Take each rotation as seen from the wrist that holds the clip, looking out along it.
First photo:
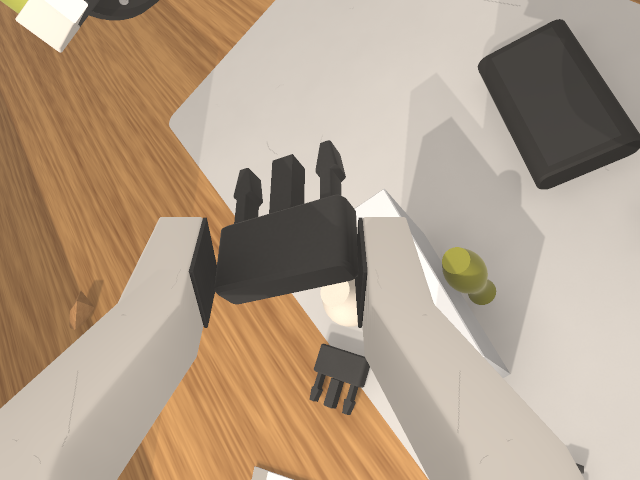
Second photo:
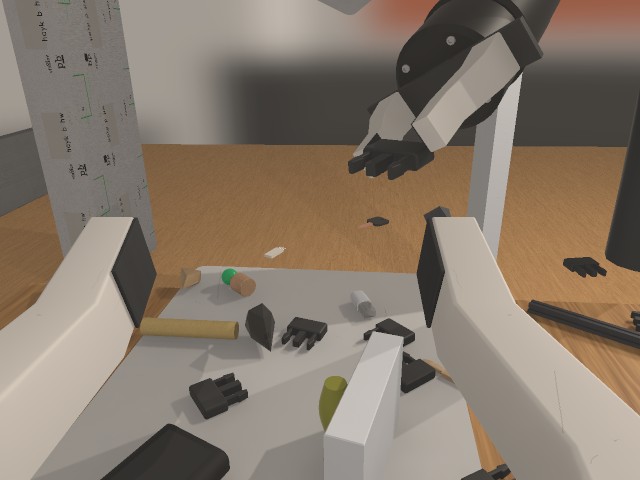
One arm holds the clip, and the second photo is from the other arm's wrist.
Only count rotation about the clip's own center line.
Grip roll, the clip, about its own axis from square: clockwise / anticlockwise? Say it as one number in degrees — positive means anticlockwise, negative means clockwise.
26
